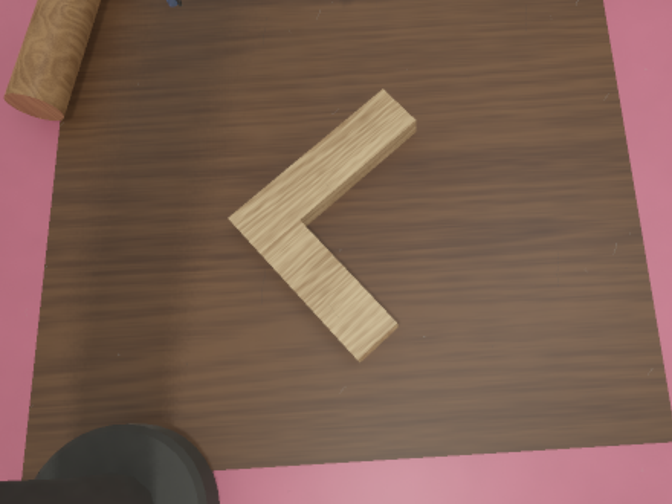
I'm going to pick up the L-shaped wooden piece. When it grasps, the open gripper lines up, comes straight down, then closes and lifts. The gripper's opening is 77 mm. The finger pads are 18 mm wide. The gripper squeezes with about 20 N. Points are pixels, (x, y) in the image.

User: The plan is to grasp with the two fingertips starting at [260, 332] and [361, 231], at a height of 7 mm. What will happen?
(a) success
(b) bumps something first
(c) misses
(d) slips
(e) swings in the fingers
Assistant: a
